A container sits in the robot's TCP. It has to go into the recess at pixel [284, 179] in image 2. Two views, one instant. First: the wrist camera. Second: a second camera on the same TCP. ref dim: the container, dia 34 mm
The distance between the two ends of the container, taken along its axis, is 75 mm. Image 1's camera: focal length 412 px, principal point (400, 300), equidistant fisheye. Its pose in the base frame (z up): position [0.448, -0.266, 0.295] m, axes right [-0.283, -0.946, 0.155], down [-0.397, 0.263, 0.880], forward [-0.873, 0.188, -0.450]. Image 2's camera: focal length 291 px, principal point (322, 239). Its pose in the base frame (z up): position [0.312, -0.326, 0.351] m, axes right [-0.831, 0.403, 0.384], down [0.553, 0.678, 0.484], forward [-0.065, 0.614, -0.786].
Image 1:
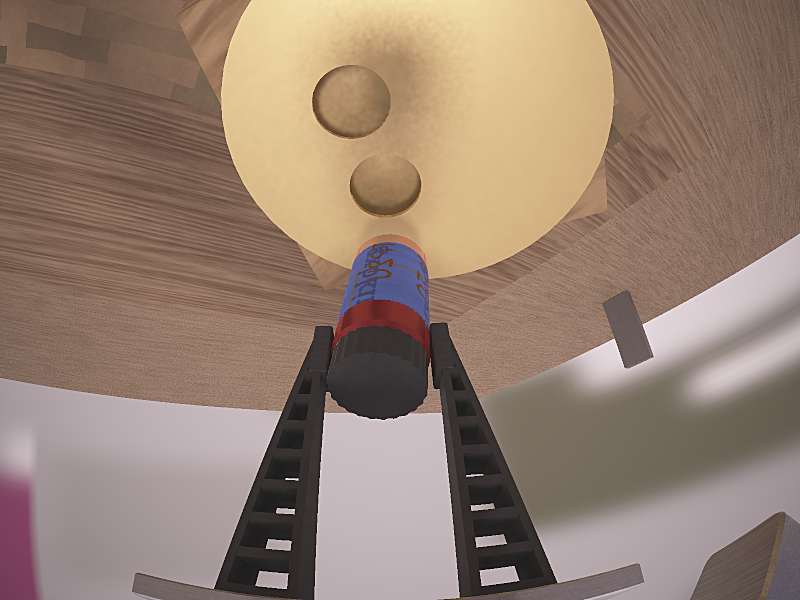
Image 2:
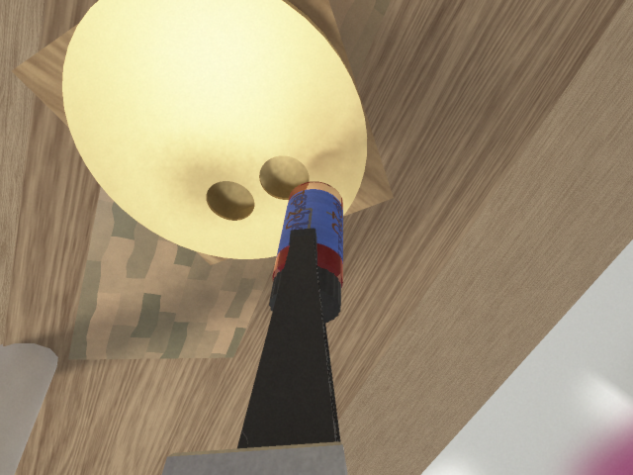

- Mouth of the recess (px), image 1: (385, 186)
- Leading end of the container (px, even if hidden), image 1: (390, 265)
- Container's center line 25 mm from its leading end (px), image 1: (387, 296)
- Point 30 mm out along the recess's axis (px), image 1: (385, 216)
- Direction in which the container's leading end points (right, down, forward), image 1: [0.04, -0.59, 0.81]
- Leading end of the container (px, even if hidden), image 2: (315, 202)
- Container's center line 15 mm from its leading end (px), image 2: (314, 218)
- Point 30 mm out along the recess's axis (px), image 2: (281, 202)
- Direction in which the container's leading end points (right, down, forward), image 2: [0.05, -0.72, 0.69]
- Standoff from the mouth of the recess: 36.2 mm
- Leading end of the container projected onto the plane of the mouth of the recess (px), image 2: (314, 173)
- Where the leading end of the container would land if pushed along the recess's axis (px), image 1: (389, 224)

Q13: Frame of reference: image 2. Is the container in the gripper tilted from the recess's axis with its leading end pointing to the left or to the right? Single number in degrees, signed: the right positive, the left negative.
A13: 4.5

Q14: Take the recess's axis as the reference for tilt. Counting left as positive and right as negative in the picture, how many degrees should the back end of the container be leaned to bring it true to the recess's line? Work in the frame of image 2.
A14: -4.5°

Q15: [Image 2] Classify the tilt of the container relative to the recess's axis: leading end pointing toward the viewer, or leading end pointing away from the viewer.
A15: Toward

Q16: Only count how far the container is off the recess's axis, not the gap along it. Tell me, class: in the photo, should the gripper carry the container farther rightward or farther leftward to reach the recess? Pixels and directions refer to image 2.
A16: It should carry it farther leftward.

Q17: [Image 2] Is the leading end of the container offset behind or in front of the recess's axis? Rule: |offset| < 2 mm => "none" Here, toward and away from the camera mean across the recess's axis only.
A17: In front

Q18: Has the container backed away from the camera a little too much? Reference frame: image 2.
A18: No
